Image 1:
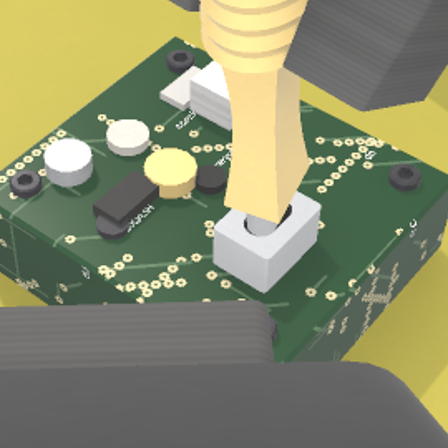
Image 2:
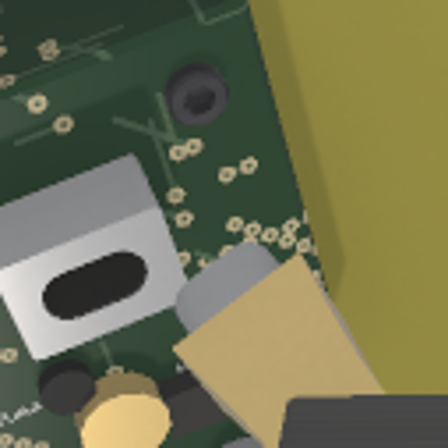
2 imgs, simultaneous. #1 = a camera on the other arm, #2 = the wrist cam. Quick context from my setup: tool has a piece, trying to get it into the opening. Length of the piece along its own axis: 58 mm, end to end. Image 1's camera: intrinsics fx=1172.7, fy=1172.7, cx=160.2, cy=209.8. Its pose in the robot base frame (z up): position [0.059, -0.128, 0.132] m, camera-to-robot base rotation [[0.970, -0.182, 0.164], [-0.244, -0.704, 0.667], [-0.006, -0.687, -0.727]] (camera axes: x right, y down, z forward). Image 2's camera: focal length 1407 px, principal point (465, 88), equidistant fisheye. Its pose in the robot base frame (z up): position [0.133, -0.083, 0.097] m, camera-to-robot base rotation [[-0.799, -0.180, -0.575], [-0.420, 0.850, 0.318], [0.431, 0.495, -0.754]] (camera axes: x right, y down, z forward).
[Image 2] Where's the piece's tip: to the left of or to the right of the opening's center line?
Right
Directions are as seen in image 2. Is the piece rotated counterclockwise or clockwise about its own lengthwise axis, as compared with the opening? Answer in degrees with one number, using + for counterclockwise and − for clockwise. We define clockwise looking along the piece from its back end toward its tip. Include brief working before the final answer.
Across its tip, its midline runs from (177, 314) to (265, 248)
Matched to the opening, that would run from (172, 306) to (269, 256)
So it's rolled about 13° counterclockwise
Final answer: 13
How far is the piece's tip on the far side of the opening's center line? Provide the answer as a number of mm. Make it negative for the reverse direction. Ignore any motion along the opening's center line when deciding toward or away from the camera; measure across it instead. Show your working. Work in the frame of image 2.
Image 2: tip at (221, 281), opening at (95, 286)
Image 1: tip at (267, 215), opening at (268, 216)
Let g be the gap along the axis, d the offset away from image 2's camera, and s the offset to the right in image 2
s ≈ 7.7 mm
In image 2 it looks 2.5 mm out along the axis: 0.64 g + 0.76 d - 0.05 s = 2.5
In image 1 it looks -0.1 mm across the axis (right is positive): -0.86 d - 0.51 s = -0.1
Solving: g = 9.8 mm, d = -4.4 mm
Final answer: -4.4
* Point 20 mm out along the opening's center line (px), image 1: (278, 99)
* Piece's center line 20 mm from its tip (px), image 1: (265, 98)
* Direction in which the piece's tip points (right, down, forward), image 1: [0.08, 0.61, 0.79]
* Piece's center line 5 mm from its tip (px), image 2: (255, 327)
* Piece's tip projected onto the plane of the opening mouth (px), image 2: (177, 194)
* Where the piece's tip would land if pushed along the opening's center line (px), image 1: (262, 268)
